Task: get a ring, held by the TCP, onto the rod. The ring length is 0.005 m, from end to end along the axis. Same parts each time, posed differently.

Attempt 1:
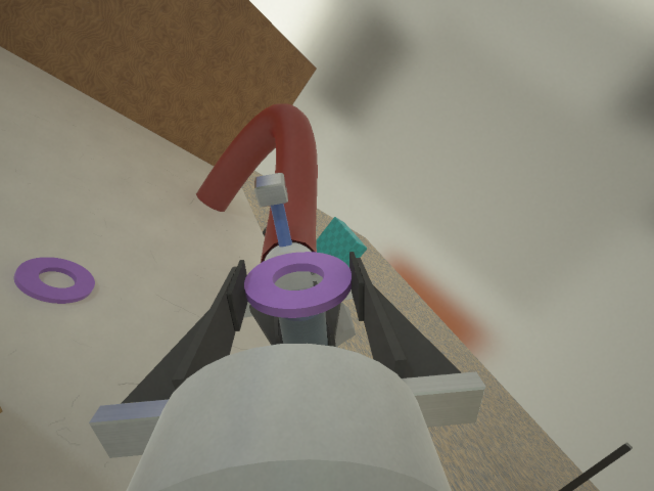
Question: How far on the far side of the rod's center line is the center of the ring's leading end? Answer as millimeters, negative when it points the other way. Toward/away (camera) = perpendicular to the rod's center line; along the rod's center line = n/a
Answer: -2
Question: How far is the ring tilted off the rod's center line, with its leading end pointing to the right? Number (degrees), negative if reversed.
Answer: -1.1

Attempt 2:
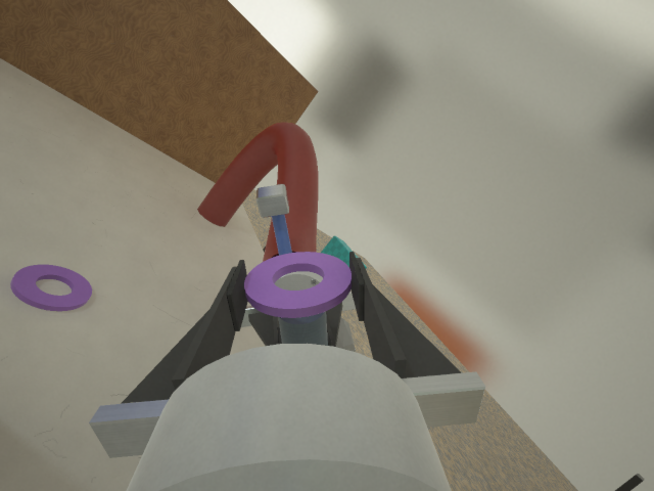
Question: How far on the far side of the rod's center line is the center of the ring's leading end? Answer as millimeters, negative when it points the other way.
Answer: 0
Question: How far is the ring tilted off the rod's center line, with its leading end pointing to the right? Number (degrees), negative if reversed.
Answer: 0.0

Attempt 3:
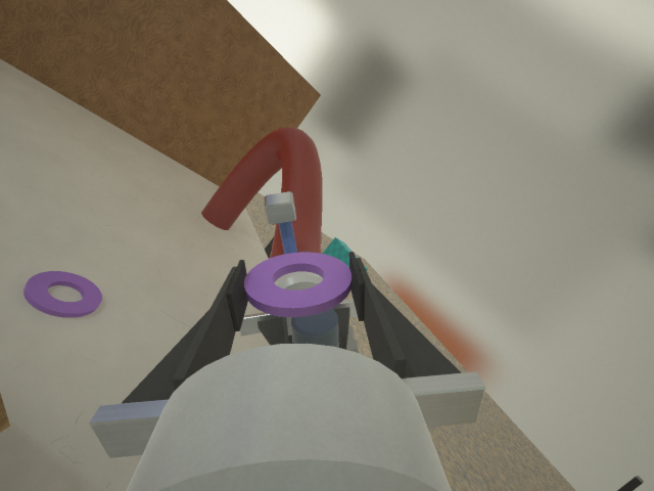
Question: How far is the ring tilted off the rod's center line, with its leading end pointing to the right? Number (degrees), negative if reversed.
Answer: -0.9

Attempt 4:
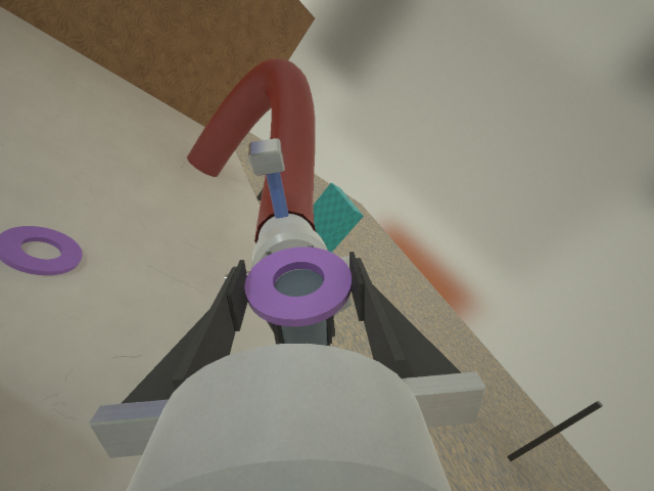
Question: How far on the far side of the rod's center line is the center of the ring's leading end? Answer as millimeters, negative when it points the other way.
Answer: 0
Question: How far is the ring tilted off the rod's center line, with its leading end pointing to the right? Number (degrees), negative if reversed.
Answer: 0.0

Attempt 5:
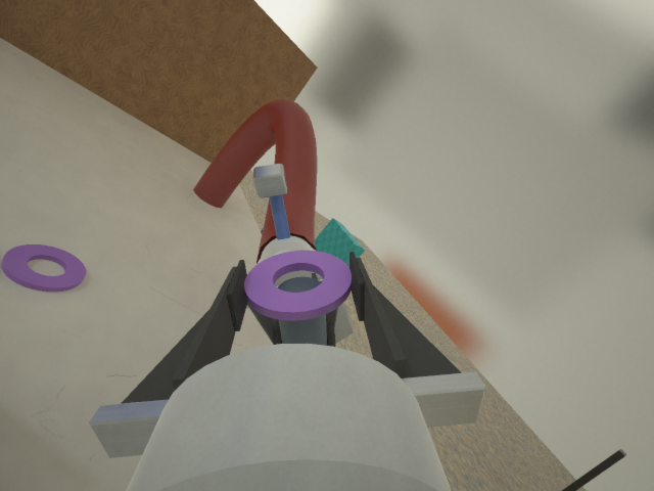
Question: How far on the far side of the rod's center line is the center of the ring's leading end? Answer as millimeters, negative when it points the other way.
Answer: 0
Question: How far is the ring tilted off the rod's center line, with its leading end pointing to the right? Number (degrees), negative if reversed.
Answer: -0.1

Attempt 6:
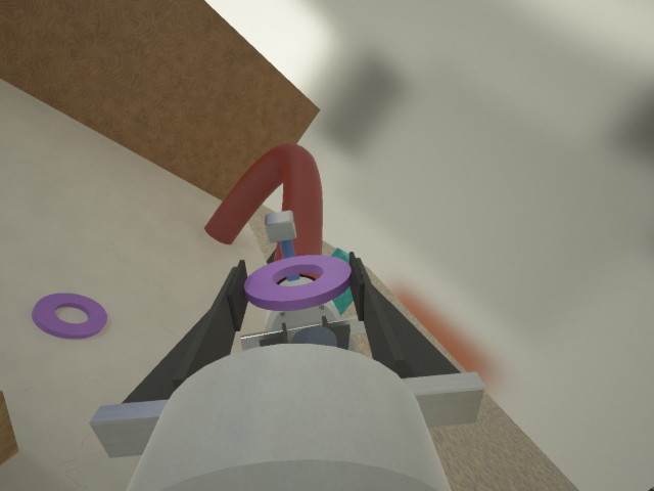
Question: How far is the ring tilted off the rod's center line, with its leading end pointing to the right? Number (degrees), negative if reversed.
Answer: +2.3

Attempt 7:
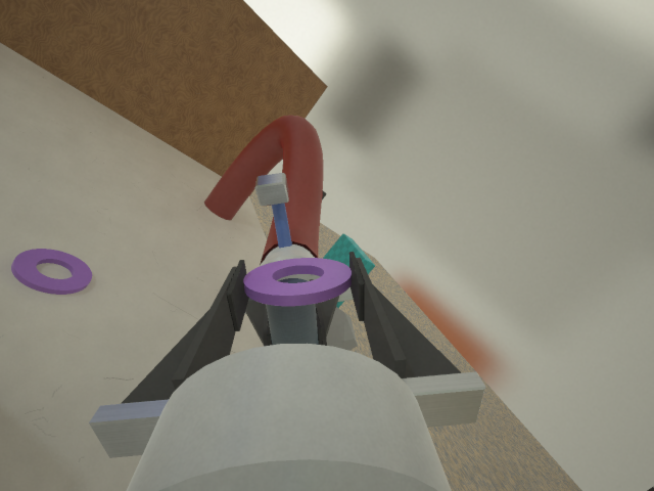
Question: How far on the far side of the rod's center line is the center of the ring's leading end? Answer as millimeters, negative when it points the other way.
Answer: -1
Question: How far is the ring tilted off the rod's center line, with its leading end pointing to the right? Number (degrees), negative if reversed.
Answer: -1.6

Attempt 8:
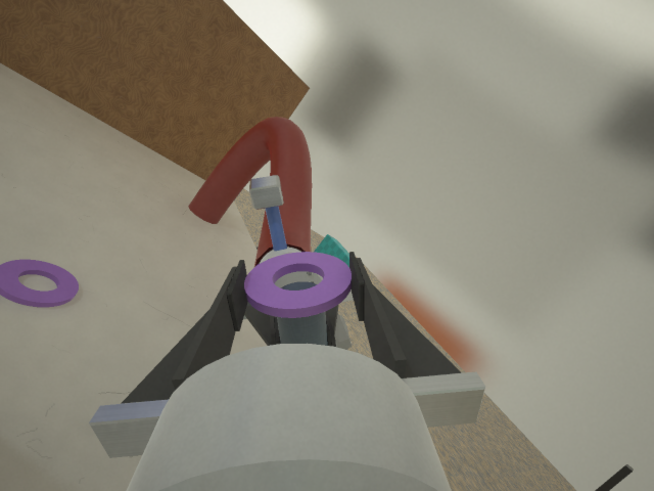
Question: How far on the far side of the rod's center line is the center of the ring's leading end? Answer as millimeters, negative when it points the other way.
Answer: +2
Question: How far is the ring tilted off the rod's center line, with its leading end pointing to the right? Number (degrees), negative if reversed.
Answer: 0.0
